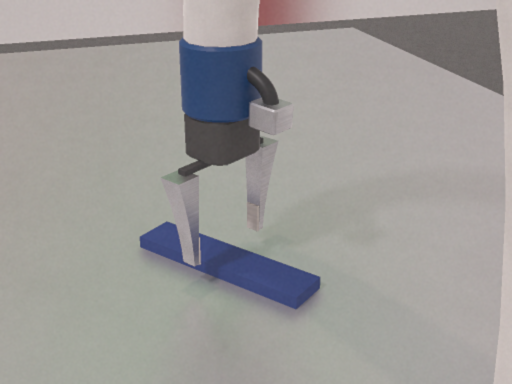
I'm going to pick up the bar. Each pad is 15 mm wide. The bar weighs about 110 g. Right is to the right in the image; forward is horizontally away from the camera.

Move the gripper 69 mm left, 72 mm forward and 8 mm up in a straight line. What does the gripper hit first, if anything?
Nothing
